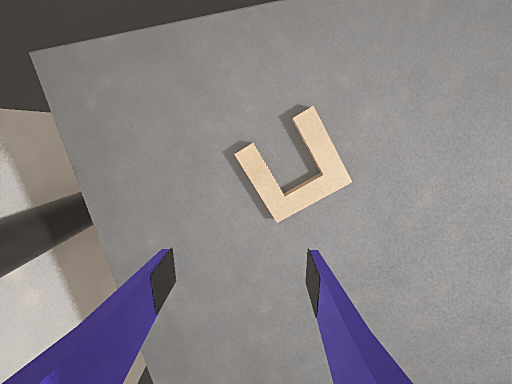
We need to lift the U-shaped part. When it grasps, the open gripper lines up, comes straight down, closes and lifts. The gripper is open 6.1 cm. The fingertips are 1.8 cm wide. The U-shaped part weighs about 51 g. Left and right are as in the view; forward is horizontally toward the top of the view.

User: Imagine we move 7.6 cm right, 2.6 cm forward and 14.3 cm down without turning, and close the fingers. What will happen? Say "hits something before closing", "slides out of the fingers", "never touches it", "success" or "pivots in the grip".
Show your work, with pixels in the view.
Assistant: Open fingertips: [296, 164] and [356, 164]
Their height above the table: 0.7 cm
Way in: clear.
The fingers overlap it by 0.5 cm from their tips.
Width at the pads: 3.5 cm
Once gripped, the pads press on it head-on.
Weight: about 51 g
Center of mass: [296, 172], 3.6 cm horizontally from the middle of where it's gripped
The pads can hold that.
Answer: success
